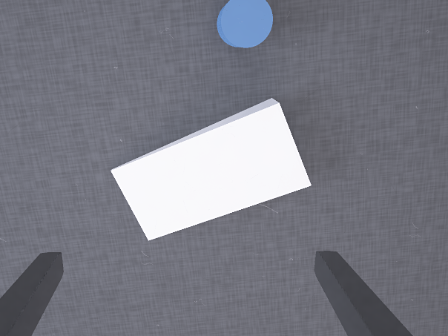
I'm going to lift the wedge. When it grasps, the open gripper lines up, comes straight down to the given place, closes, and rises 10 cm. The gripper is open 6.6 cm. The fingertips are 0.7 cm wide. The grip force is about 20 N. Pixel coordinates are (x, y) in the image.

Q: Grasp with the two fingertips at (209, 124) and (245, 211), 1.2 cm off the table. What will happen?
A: It's held firmly, and lifts cleanly.
